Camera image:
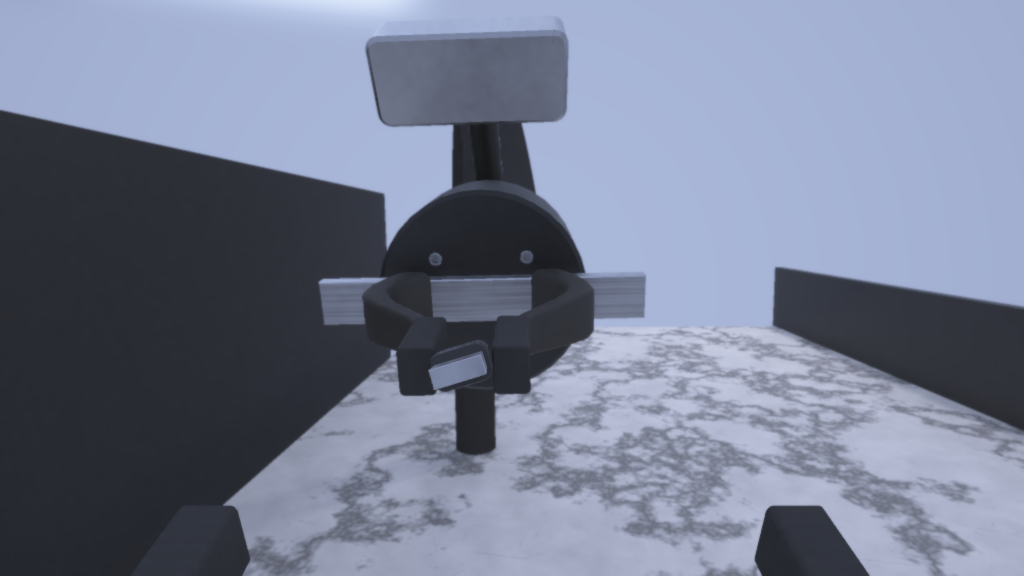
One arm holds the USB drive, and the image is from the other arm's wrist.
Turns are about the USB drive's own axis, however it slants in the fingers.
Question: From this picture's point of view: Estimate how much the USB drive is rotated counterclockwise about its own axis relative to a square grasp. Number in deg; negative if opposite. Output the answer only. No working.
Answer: 16
